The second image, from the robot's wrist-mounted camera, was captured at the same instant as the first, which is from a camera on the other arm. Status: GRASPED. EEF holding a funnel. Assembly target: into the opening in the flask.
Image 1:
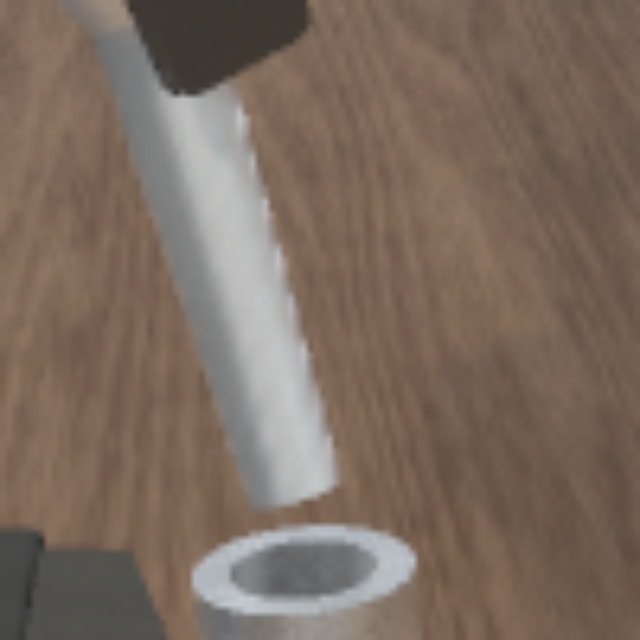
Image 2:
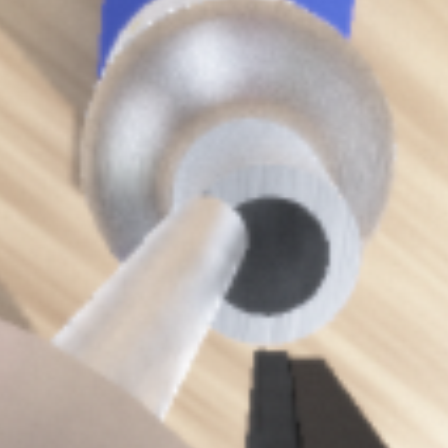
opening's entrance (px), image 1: (303, 569)
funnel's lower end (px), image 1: (296, 493)
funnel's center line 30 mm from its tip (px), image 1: (195, 160)
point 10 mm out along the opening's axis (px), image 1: (292, 460)
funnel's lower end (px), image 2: (205, 237)
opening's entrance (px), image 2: (268, 257)
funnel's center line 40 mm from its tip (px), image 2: (76, 423)
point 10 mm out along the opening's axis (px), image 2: (277, 284)
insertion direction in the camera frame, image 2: [0.00, -0.36, 0.93]
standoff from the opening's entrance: 4 mm
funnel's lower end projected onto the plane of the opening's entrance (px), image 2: (203, 228)
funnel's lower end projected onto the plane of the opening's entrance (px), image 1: (300, 536)
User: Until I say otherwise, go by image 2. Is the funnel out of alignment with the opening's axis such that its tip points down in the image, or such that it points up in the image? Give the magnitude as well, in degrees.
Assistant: up, 5.5°
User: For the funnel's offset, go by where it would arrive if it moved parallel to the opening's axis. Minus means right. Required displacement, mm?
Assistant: -7 mm
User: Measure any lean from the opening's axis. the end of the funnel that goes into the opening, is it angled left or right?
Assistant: right
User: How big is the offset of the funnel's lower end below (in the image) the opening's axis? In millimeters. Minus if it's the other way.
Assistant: -3
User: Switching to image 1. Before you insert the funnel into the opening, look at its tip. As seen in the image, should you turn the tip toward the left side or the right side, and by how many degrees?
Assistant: The left side, 11.1 degrees
